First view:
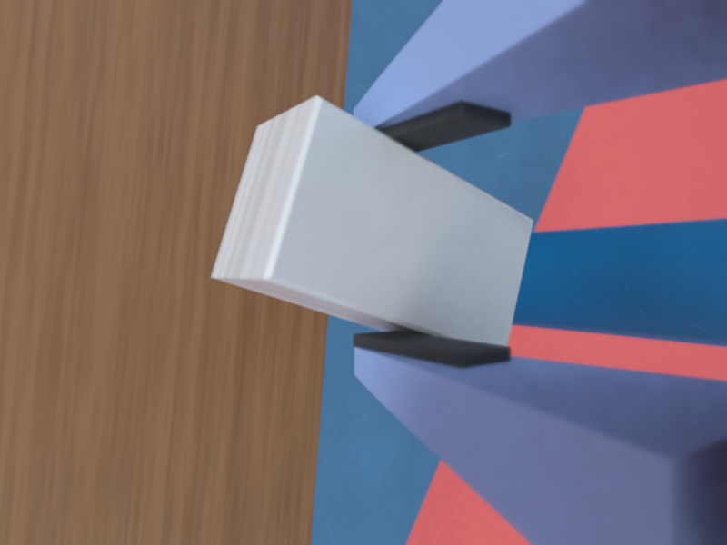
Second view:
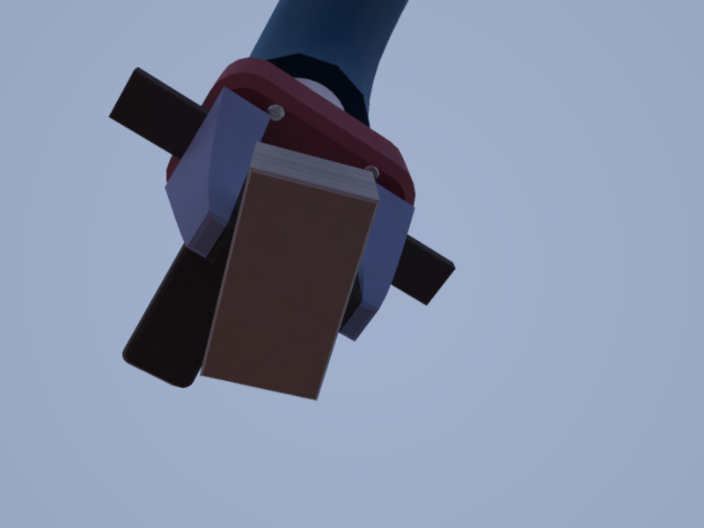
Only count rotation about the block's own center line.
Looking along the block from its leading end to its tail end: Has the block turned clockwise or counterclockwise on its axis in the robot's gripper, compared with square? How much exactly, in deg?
counterclockwise, 18 deg
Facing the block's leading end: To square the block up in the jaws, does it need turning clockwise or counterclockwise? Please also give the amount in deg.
clockwise, 18 deg
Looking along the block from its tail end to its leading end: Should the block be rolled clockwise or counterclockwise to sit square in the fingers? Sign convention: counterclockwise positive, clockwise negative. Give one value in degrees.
18
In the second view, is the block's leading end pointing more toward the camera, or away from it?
toward
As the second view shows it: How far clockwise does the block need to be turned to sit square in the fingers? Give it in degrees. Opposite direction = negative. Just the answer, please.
18
